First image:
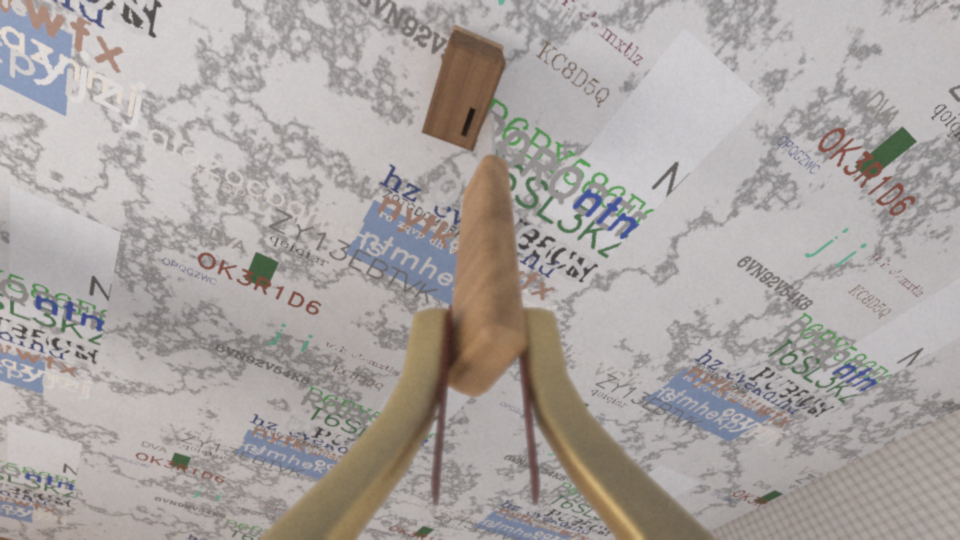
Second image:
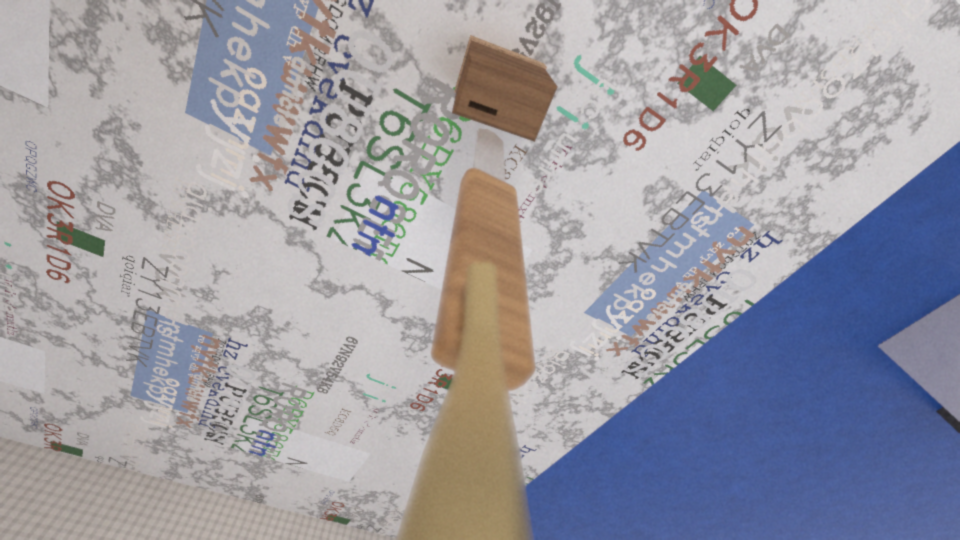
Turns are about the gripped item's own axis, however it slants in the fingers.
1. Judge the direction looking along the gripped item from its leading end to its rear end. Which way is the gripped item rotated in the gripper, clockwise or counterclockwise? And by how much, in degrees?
29.1° counterclockwise
